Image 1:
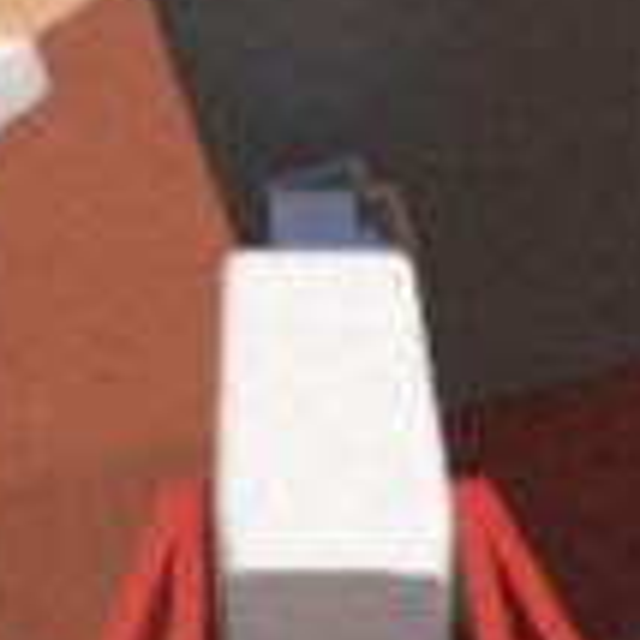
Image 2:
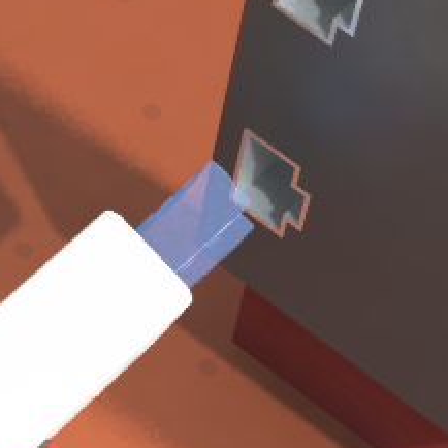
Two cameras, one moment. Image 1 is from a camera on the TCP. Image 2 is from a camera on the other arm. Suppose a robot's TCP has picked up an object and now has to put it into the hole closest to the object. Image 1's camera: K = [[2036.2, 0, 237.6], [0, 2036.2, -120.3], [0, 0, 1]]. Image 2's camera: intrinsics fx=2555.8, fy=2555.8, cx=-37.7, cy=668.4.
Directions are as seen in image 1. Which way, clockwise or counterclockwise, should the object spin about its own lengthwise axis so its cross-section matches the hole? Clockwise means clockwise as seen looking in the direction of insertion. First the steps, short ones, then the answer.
Across its leading end, its midline runs from x=259, y=255 to x=364, y=255
Matched to the hole, that would run from x=261, y=270 to x=361, y=240
So it's rolled about 18° clockwise
=> Counterclockwise
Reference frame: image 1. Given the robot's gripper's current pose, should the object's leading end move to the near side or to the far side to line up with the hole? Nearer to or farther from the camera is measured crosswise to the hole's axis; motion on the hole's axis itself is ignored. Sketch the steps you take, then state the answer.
Image 1: leading end at x=311, y=255, hole at x=334, y=238
Image 2: leading end at x=215, y=200, hole at x=264, y=183
Let g be the gap along the axis, d the offset away from image 1's camera, and s the offset to the right in image 1
s ≈ -2.0 mm
In image 1 it looks 1.2 mm out along the axis: 0.43 g + 0.9 d + 0.01 s = 1.2
In image 2 it looks 5.5 mm out along the axis: 0.83 g + 0.55 d - 0.07 s = 5.5
Solving: g = 8.1 mm, d = -2.5 mm
=> Far side
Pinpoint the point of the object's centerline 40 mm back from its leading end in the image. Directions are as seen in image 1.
x=327, y=528
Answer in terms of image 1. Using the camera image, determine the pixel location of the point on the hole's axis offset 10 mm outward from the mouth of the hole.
x=338, y=291
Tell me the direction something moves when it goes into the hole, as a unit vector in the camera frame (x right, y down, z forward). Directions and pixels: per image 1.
[0.01, -0.26, 0.96]
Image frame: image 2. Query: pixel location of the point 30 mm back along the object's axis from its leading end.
x=46, y=354
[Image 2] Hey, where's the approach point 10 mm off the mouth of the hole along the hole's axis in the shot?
x=210, y=232
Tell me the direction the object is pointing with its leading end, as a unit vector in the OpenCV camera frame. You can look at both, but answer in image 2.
[0.67, -0.64, 0.37]
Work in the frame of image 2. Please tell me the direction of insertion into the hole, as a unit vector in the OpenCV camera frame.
[0.67, -0.64, 0.37]
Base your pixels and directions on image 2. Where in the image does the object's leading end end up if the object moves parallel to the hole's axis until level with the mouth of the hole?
x=258, y=161
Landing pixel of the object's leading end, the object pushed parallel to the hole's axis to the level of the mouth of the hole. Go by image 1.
x=309, y=214
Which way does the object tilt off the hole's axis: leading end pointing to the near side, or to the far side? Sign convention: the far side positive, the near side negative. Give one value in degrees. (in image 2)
0
